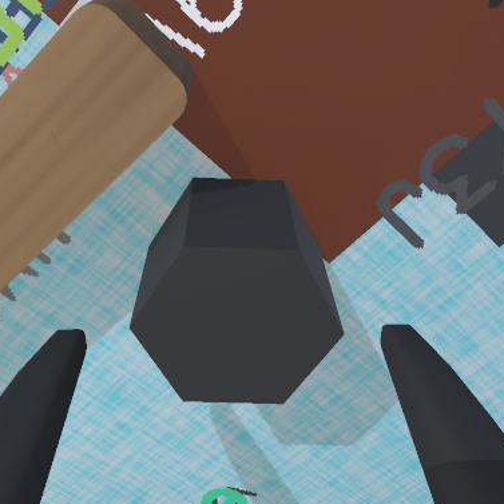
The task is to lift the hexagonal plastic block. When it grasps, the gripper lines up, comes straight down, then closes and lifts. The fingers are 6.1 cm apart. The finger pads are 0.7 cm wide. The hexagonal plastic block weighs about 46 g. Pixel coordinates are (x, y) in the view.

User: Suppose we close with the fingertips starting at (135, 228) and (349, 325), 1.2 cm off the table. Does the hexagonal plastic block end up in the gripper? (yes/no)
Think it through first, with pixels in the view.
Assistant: Way in: clear.
The fingers overlap it by 2.6 cm from their tips.
Width at the pads: 3.9 cm
Once gripped, the pads press on it head-on.
Weight: about 46 g
Center of mass: (236, 285), 0.1 cm horizontally from the middle of where it's gripped
The pads can hold that.
Answer: yes
